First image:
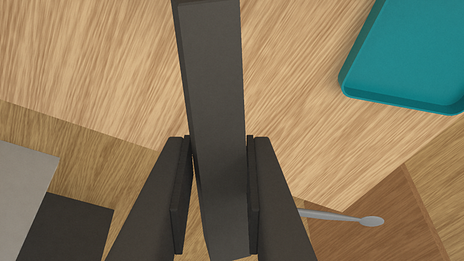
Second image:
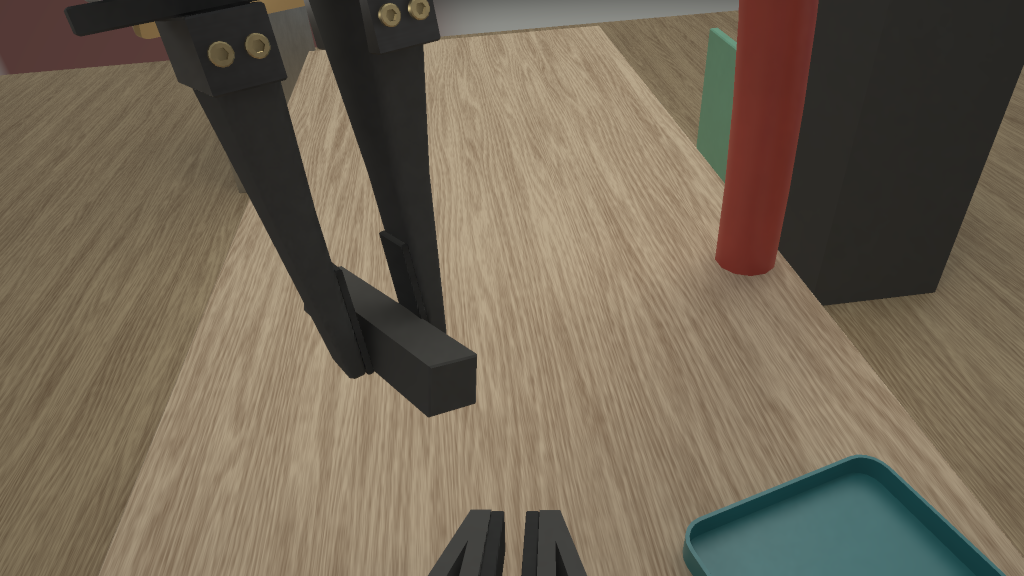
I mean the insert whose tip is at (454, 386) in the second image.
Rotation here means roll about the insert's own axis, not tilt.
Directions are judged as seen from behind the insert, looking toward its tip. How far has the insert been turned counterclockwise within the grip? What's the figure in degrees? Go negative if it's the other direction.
15

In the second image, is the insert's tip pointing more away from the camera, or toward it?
toward

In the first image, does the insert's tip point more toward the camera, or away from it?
away

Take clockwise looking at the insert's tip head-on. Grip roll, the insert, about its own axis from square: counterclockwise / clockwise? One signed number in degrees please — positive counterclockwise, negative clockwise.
-15

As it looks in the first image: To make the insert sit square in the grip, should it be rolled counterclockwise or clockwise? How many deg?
15 degrees clockwise
